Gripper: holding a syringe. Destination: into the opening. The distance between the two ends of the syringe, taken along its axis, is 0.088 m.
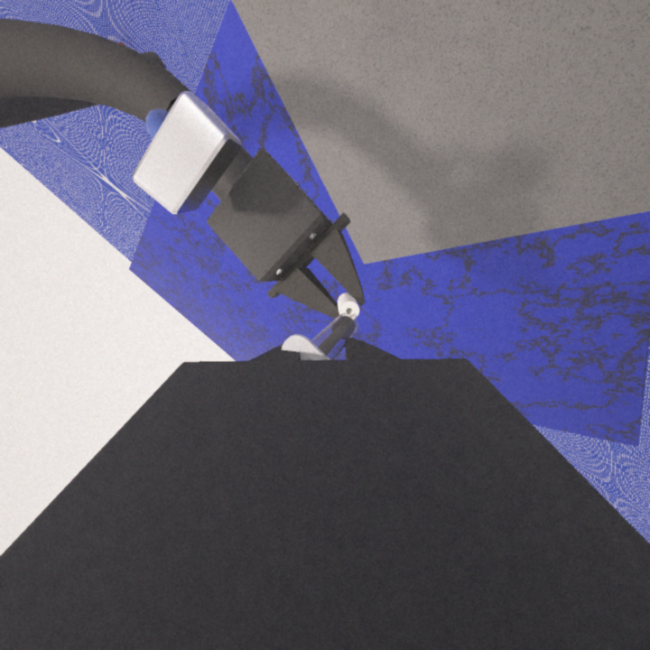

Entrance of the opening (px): [349, 311]
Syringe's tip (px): [354, 315]
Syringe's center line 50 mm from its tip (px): [329, 343]
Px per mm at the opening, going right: 1.4
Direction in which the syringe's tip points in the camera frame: [0.36, -0.31, 0.88]
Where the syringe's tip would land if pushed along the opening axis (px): [352, 309]
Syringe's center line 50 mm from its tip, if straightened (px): [367, 352]
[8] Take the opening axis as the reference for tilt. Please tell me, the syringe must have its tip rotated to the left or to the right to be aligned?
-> To the left.
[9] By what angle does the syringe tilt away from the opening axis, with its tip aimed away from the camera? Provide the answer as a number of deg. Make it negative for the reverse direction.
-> 10.2
